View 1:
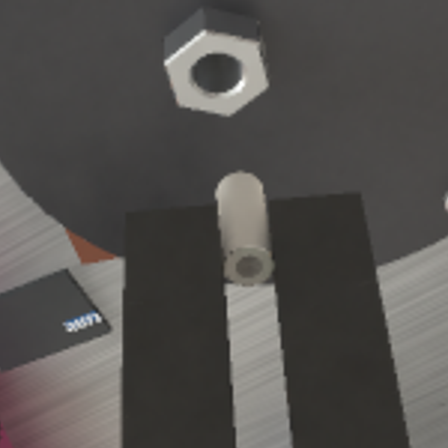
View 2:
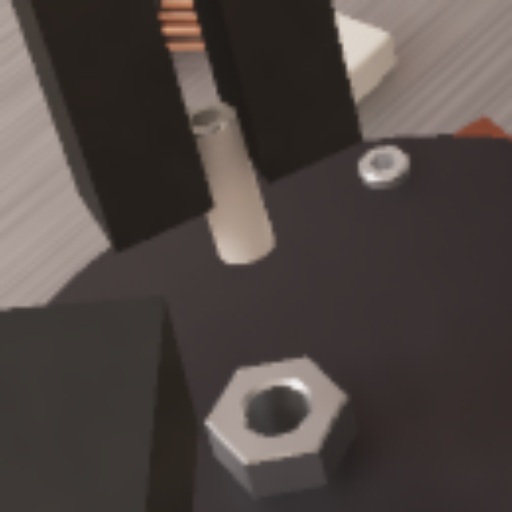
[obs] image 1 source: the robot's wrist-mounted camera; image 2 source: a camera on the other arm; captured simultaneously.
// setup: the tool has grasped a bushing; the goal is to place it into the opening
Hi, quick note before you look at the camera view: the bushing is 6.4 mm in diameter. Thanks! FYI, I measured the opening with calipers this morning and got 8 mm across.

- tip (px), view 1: (239, 192)
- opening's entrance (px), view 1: (218, 75)
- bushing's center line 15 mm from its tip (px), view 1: (247, 254)
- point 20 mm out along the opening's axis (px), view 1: (223, 159)
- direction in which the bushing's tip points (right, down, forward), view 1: [-0.09, -0.54, 0.84]
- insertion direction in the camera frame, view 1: [-0.08, -0.70, 0.71]
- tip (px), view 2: (247, 246)
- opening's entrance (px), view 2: (276, 407)
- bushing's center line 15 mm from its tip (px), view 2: (212, 137)
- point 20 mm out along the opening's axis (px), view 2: (244, 296)
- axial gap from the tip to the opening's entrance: 27.1 mm
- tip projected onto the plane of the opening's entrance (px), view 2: (290, 400)
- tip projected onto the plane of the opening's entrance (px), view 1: (230, 74)
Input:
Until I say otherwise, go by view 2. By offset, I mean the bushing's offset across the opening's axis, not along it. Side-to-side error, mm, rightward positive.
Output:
1.9 mm
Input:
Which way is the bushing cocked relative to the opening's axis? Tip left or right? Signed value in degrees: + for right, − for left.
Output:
1
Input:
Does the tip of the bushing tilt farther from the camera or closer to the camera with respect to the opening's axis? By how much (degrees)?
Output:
closer, 11 degrees
